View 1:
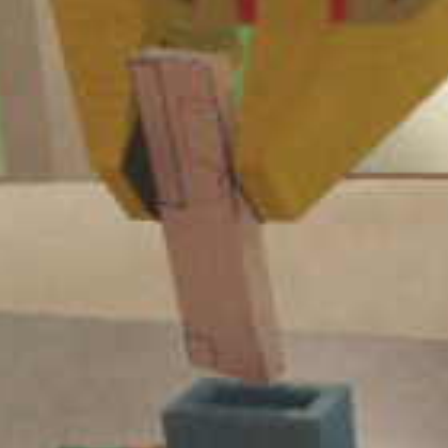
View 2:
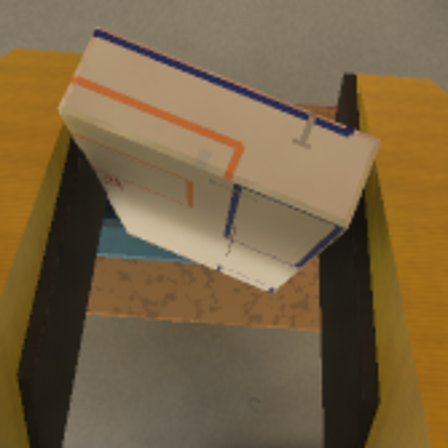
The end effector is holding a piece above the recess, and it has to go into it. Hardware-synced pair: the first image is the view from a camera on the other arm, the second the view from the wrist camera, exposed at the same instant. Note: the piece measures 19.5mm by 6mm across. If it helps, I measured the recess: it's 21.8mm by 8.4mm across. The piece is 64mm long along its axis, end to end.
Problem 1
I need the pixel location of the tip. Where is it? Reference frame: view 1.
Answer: (237, 369)
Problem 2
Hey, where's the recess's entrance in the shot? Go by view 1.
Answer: (257, 396)
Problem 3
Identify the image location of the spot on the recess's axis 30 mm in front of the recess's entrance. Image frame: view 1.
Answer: (242, 244)
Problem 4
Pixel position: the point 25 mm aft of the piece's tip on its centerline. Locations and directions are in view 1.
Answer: (215, 254)
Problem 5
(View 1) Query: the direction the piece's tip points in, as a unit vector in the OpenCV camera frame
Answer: [0.14, 0.91, 0.40]
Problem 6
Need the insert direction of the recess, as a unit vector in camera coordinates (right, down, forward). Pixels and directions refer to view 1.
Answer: [0.08, 0.97, 0.24]
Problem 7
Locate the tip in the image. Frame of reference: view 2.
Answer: (209, 241)
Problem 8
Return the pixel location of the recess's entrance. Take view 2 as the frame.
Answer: (164, 191)
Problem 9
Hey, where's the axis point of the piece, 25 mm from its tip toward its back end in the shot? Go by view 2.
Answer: (211, 213)
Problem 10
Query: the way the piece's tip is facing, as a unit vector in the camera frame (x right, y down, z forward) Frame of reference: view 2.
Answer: [-0.02, 0.24, 0.97]
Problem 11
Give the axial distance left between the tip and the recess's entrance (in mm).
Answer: 3
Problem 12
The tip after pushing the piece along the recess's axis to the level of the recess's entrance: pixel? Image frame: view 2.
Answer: (209, 239)
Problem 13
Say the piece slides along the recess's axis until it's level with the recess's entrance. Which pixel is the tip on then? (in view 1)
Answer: (239, 384)
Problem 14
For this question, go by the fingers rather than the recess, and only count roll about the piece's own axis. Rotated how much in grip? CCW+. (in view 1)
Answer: -18°
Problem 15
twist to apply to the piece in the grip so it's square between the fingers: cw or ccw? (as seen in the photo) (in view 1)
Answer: ccw
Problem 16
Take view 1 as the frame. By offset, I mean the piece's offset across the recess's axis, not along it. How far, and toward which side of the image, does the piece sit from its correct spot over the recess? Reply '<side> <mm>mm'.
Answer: left 3mm
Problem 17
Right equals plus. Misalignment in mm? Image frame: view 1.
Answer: -3 mm
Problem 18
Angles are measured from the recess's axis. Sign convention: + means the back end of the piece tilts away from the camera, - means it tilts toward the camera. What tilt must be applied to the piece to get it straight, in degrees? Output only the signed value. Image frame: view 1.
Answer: +10
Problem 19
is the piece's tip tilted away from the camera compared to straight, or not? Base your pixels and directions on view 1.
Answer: yes
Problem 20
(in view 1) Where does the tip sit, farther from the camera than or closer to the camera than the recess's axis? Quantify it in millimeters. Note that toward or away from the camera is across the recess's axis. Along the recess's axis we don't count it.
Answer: 8 mm farther
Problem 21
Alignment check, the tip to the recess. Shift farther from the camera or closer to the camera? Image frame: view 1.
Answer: closer
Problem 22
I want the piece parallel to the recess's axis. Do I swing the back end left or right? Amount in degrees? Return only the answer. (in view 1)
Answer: 5° right
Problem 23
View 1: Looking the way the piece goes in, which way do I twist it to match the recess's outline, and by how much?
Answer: Counterclockwise, 18°
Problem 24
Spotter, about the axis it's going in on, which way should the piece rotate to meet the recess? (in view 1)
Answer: Counterclockwise
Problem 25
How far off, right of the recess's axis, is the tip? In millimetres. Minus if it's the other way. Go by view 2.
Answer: +6
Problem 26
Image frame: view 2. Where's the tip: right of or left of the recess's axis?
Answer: right
